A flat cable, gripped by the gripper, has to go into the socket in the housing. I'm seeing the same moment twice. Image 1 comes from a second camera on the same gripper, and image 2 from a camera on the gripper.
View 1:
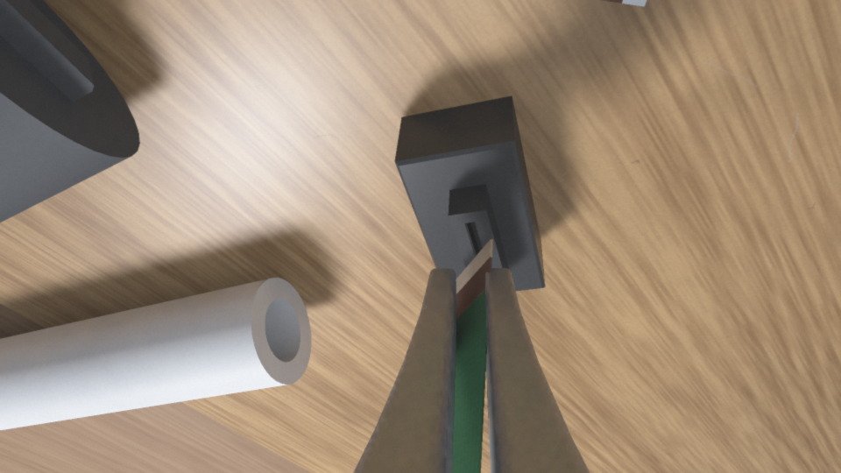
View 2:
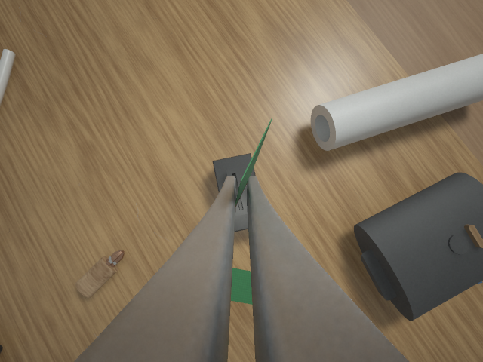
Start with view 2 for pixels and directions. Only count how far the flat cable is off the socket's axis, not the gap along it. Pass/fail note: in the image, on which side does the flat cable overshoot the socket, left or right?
Right
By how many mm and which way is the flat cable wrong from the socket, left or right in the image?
2.1 mm right
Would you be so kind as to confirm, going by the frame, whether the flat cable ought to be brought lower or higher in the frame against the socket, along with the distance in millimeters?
Higher, 1.9 mm
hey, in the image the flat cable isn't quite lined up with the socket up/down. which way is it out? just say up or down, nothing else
down
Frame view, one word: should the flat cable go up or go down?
up
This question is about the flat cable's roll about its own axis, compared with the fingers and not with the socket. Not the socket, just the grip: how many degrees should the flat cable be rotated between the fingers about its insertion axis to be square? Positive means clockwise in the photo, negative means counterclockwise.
-25°
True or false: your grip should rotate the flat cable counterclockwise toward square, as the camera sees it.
True
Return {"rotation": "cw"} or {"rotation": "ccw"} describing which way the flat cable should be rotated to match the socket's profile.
{"rotation": "ccw"}
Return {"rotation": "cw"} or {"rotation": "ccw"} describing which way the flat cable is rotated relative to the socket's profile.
{"rotation": "cw"}
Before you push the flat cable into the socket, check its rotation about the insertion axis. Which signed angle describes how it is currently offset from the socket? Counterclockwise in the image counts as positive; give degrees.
-38°
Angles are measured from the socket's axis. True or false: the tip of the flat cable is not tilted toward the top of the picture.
True
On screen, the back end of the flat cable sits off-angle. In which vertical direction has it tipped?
Up
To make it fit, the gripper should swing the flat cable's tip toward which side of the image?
Right
